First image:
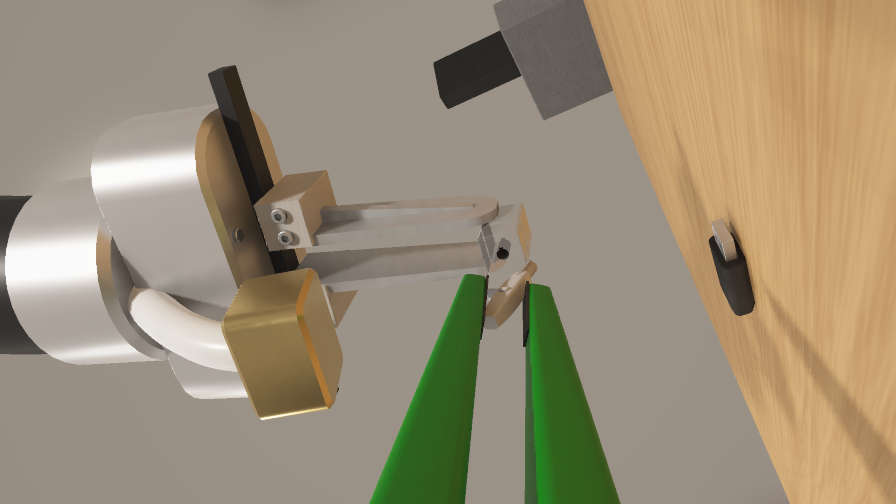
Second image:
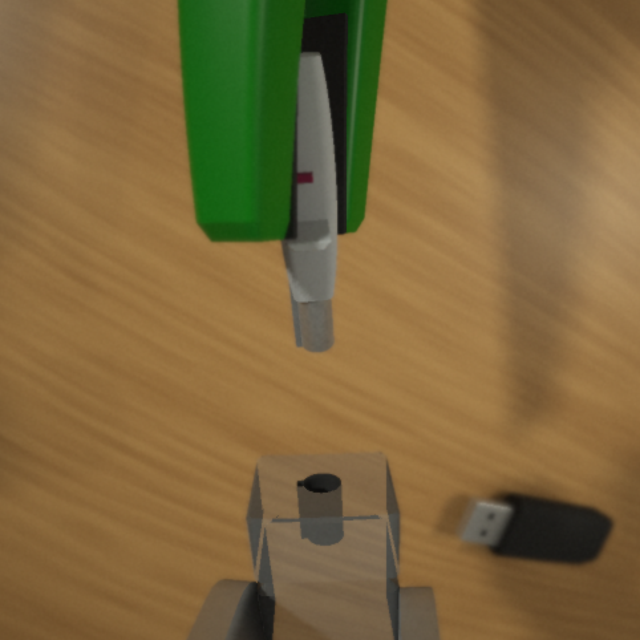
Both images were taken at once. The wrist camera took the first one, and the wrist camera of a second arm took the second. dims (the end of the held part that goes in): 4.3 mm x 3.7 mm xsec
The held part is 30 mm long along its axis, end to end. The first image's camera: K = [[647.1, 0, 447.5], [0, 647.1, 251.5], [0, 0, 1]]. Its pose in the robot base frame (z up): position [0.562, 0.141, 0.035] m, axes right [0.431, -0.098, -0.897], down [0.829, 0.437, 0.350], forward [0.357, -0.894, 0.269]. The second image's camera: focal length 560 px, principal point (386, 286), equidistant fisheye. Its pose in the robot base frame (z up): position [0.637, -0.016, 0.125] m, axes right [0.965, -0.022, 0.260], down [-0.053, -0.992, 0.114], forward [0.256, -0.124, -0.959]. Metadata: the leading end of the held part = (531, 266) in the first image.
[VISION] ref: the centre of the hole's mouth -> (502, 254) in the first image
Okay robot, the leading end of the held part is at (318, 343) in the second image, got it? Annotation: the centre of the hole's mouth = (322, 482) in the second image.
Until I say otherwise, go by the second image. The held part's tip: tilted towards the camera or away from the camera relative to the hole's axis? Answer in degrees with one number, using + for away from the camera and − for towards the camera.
18
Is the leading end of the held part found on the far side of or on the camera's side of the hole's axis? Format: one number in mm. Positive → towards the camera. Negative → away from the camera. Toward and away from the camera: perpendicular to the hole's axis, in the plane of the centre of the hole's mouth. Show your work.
The second image: tip at (318, 343), hole at (322, 482)
The first image: tip at (531, 266), hole at (502, 254)
Let g be the gap along the axis, d the offset away from the second image's camera, and s the offset to the right in the second image
s ≈ 0.2 mm
In the second image it looks 15.1 mm out along the axis: 0.85 g + 0.52 d = 15.1
In the first image it looks 9.1 mm across the axis (right is positive): 0.9 d + 0.44 s = 9.1
Solving: g = 11.6 mm, d = 10.0 mm
Final answer: -10.0
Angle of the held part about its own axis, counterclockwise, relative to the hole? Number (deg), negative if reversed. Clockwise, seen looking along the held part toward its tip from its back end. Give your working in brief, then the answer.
Across its tip, its midline runs from (298, 345) to (337, 341)
Matched to the hole, that would run from (298, 344) to (337, 342)
So it's rolled about 2° counterclockwise
Final answer: 2
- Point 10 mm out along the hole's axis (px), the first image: (499, 269)
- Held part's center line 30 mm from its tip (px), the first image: (490, 321)
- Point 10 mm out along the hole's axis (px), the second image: (317, 391)
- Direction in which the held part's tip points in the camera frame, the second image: [0.01, 0.87, 0.49]
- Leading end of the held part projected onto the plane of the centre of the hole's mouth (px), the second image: (322, 438)
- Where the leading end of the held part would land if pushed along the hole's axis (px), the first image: (534, 248)
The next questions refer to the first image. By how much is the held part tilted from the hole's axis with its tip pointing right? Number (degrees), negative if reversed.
17
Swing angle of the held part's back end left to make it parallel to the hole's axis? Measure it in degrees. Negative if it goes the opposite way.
-17
